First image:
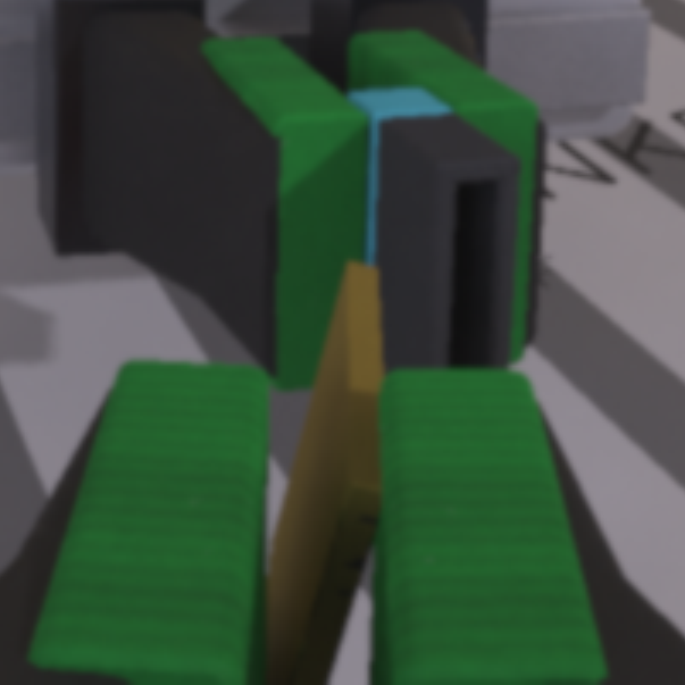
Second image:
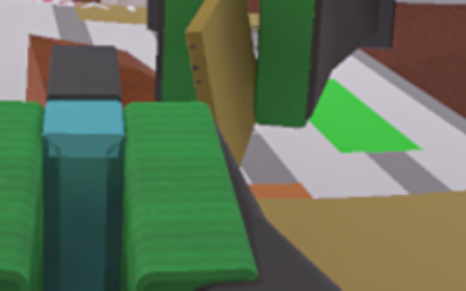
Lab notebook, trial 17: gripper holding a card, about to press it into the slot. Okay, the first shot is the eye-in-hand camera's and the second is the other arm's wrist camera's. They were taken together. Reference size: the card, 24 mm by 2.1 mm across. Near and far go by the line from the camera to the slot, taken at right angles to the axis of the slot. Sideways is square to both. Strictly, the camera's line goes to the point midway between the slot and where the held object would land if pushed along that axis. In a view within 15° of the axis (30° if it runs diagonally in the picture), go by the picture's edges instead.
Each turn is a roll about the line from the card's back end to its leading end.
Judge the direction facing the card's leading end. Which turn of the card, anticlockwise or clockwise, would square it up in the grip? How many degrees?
12 degrees clockwise

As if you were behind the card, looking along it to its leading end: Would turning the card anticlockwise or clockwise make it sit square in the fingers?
Anticlockwise

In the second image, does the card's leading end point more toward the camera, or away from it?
Toward
